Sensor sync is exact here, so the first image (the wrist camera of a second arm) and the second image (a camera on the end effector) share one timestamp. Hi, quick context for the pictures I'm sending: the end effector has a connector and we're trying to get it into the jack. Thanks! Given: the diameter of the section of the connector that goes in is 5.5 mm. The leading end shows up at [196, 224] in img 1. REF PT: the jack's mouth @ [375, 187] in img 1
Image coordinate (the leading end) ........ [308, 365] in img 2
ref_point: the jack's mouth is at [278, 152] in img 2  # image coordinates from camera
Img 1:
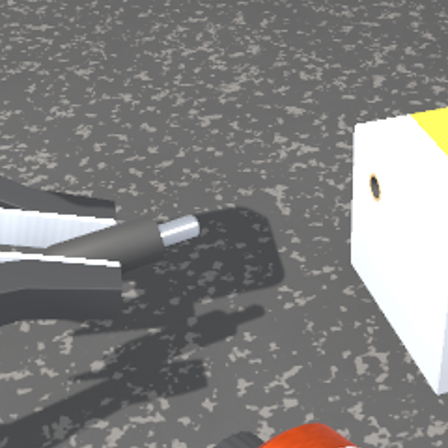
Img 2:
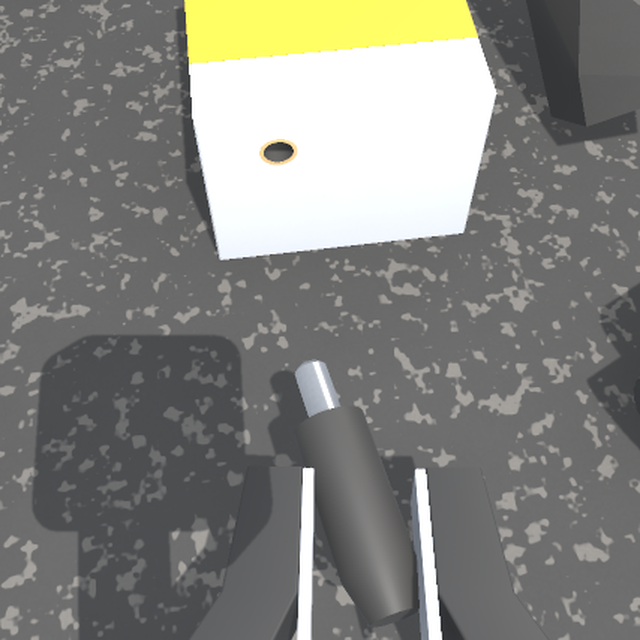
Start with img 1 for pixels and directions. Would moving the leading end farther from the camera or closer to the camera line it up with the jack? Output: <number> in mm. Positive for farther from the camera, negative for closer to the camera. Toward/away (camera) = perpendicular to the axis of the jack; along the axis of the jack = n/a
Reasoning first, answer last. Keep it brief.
Img 1: leading end at [196, 224], jack at [375, 187]
Img 2: leading end at [308, 365], jack at [278, 152]
Let g be the gap along the axis, d the offset away from img 1's camera, and s the offset downward in img 1
s ≈ 0.1 mm
In img 1 it looks 45.0 mm out along the axis: 0.94 g + 0.34 d = 45.0
In img 2 it looks 0.2 mm across the axis (right is positive): -0.84 d + 0.54 s = 0.2
Solving: g = 47.9 mm, d = -0.2 mm
Final answer: 0.2
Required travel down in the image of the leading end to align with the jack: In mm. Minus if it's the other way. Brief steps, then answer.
Leading end at [196, 224], jack at [375, 187]
Gap along the axis ≈ 48.0 mm
Pushed straight in, it lands at [375, 187]
Its miss has a component of 0.4 px down in the image
Scale that way ≈ 3.84 px/mm
Offset = 0.4 / 3.84 = 0.1 mm
Final answer: -0.1
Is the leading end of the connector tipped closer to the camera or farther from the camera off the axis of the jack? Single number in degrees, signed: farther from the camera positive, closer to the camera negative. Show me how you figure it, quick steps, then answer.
If it were straight, the connector would be seen about 81° from end-on
It's seen about 73° from end-on
Its rear end leans 81 - 73 = 8° closer to the camera, so its leading end points farther from the camera
Final answer: 8
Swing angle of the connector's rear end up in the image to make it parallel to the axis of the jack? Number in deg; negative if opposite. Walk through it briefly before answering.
Leading end at [196, 224]
20 mm back along its center line: [120, 249]
If it were straight, that would be at [116, 240]
The difference has a component of 9.0 px down in the image
At about 4.16 px/mm, that's 9.0 / 4.16 = 2.2 mm
Its rear end leans asin(2.2 / 20) = 6° that way, so its leading end points up in the image
Final answer: 6
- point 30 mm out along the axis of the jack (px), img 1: [265, 209]
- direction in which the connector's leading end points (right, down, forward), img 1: [0.87, -0.32, 0.38]
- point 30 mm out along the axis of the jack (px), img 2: [295, 277]
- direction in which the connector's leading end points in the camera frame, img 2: [-0.31, -0.81, 0.50]
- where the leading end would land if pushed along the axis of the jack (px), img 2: [279, 152]
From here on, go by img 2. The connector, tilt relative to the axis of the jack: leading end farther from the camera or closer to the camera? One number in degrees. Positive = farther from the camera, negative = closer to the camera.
-1
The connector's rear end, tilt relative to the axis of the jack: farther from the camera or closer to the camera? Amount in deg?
farther, 1°
